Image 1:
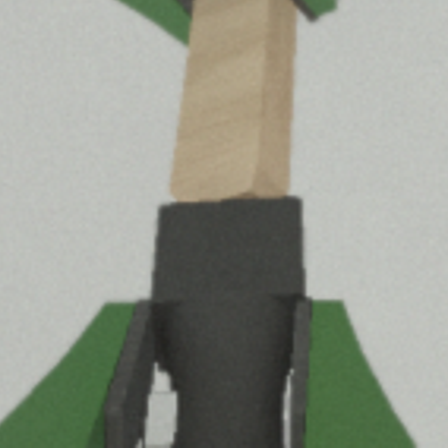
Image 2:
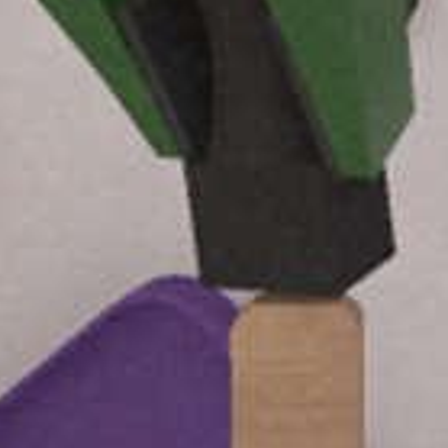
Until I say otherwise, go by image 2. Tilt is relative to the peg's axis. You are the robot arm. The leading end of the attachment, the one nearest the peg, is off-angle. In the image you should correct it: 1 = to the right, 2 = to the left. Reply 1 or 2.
2
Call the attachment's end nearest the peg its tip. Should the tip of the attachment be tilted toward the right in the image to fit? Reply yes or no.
no
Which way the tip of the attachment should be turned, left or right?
It should be turned to the left.
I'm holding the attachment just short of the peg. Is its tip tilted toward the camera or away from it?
Away from the camera.
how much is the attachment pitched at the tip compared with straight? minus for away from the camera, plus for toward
-4°
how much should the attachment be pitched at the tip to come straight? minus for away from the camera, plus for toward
+4°
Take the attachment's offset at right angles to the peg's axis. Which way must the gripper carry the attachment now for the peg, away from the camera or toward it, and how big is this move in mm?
Toward the camera, 1.5 mm.
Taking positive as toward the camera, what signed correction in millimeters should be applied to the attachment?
+1.5 mm
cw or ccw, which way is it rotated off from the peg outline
cw
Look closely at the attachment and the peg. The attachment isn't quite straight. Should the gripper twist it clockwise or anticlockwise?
anticlockwise
